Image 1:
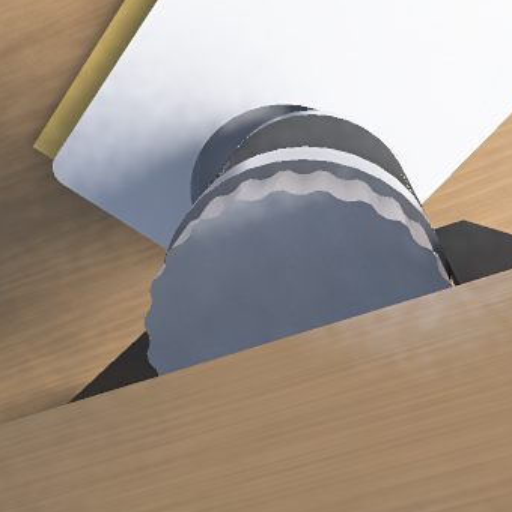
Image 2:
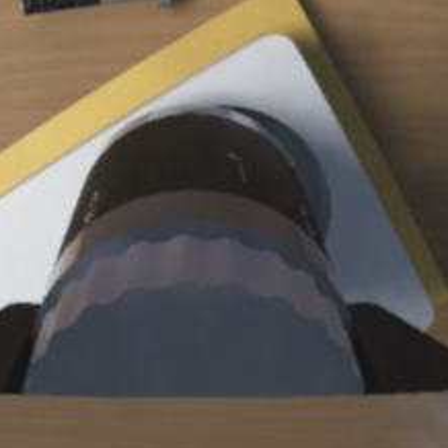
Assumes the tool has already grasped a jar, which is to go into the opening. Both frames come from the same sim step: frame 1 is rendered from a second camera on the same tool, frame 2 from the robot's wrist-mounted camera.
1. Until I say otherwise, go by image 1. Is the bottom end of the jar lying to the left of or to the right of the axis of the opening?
Right
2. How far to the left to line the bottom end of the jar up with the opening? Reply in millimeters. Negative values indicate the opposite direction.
8
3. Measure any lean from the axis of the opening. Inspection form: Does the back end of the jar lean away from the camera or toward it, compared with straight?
The back end leans 9° toward the camera.
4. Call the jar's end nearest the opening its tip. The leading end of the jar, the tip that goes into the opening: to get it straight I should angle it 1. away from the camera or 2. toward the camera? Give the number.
2
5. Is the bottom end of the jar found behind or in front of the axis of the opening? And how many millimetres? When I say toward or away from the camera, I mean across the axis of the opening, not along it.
0 mm
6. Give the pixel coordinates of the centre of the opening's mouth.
(285, 196)
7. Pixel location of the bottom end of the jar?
(313, 203)
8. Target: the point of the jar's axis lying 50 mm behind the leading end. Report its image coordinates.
(307, 276)
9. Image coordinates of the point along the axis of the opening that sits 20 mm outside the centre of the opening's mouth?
(284, 230)
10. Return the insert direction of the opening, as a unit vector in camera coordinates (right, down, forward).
[-0.03, -0.47, 0.88]
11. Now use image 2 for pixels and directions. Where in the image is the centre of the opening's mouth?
(222, 214)
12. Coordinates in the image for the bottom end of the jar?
(192, 207)
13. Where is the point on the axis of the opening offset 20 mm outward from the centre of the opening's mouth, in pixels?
(226, 240)
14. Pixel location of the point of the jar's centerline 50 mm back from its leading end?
(193, 329)
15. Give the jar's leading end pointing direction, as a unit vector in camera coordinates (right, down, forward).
[0.00, -0.48, 0.88]
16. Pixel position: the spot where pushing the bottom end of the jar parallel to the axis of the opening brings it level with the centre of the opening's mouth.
(192, 203)
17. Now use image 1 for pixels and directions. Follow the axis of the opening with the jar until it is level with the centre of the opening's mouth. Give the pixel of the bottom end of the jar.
(313, 197)
